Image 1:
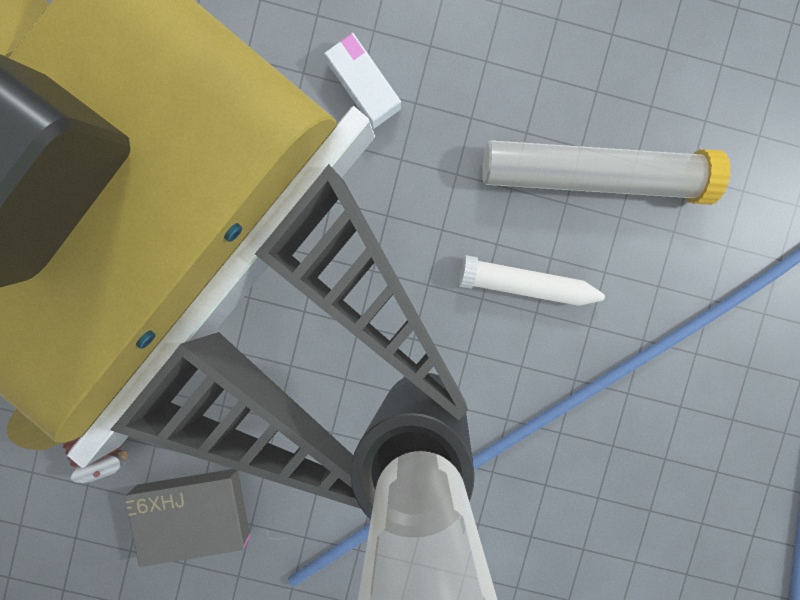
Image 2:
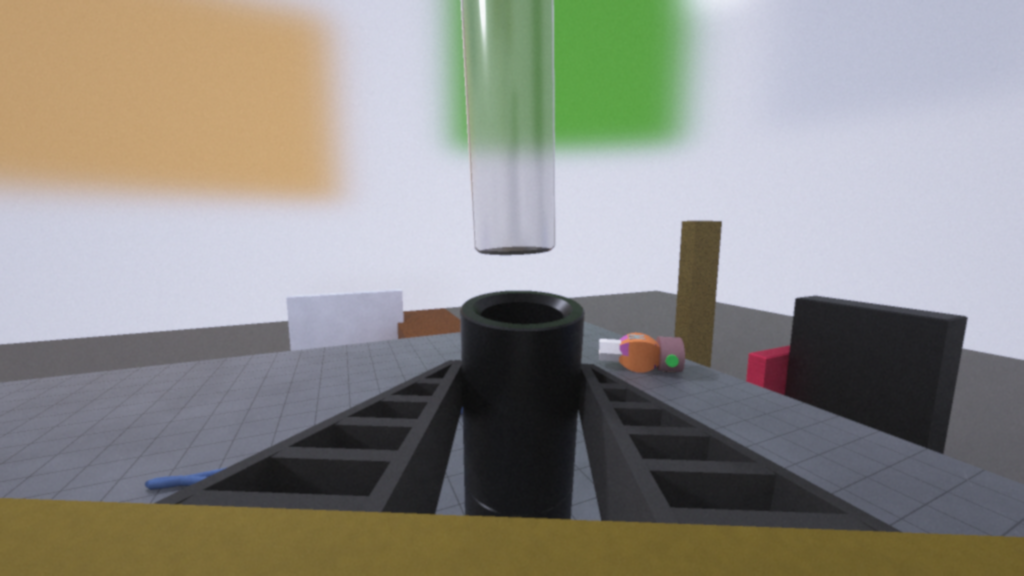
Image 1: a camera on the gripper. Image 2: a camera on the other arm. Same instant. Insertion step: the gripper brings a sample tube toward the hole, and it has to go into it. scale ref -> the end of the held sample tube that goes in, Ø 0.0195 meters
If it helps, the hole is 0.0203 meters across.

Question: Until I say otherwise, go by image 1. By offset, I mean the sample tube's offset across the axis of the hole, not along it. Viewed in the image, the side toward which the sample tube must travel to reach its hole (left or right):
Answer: Left
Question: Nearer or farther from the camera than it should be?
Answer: nearer
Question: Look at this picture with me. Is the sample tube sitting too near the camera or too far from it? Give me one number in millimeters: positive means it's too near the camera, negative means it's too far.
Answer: +0.9 mm
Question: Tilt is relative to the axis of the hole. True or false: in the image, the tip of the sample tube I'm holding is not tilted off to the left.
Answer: False
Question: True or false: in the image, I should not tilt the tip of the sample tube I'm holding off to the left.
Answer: True
